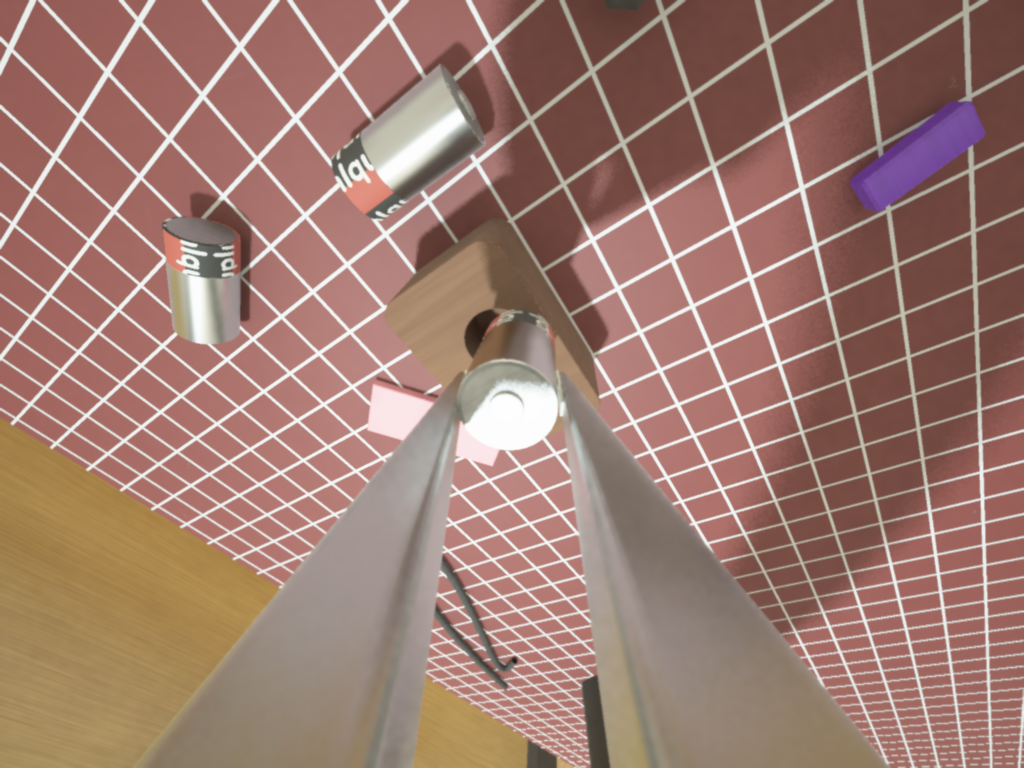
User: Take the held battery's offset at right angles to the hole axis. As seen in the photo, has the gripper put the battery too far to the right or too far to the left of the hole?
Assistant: It has put it too far to the right.
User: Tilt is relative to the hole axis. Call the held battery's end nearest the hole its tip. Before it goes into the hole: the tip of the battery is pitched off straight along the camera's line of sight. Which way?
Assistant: Away from the lens
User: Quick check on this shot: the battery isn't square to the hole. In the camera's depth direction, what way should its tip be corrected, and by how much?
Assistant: Toward the camera, 9°
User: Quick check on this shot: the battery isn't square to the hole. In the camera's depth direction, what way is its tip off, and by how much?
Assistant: Away from the camera, 9°
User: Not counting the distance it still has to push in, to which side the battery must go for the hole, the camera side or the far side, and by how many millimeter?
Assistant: To the far side, 5.0 mm.
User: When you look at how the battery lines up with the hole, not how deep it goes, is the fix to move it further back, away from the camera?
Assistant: Yes
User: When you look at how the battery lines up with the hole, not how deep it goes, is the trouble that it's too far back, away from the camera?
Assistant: No
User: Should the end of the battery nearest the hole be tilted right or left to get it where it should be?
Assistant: left
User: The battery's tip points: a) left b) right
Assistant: b
